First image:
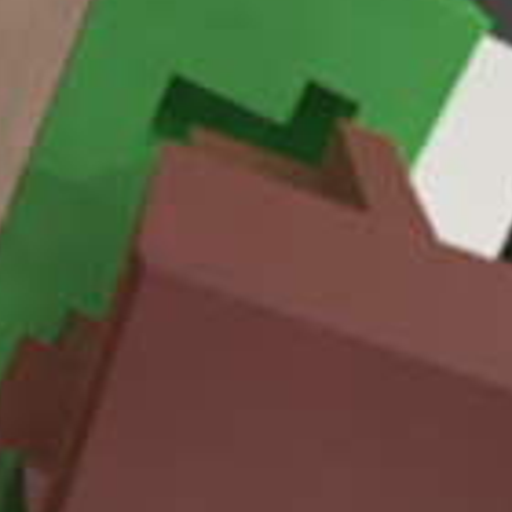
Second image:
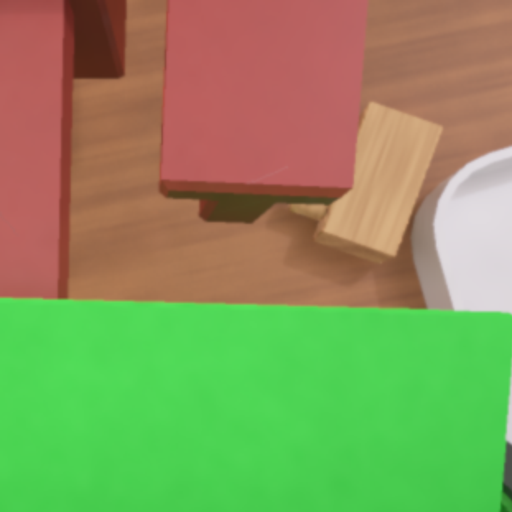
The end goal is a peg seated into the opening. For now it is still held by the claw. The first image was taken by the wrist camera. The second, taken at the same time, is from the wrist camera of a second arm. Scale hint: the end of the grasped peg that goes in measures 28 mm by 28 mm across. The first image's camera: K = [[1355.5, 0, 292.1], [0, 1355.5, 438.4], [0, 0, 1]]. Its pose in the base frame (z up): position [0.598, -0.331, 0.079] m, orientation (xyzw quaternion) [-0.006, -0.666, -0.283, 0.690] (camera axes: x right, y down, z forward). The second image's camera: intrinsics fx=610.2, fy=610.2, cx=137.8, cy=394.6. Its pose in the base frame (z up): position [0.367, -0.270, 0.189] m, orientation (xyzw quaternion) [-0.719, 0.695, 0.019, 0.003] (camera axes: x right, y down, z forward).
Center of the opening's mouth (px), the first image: (240, 147)
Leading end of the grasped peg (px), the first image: (269, 191)
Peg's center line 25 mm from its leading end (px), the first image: (274, 239)
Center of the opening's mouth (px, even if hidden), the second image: (236, 313)
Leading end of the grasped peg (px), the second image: (240, 210)
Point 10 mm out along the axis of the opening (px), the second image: (238, 257)
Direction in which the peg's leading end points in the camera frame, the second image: [-0.04, 0.99, 0.11]
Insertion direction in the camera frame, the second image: [-0.03, 1.00, 0.09]
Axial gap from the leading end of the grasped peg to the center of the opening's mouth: 17.1 mm
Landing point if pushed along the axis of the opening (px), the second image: (235, 312)
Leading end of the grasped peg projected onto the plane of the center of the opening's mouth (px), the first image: (270, 164)
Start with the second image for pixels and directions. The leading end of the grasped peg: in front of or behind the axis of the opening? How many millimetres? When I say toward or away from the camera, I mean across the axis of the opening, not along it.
In front, 5.6 mm
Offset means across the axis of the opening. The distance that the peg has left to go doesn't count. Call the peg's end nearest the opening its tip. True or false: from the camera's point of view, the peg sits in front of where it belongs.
True
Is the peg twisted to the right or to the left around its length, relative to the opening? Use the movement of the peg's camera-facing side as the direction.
Right
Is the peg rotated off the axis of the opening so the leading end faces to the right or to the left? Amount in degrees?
Left, 0.7°
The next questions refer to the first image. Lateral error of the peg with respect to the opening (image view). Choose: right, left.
Right
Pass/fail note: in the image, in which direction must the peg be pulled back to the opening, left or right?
Left
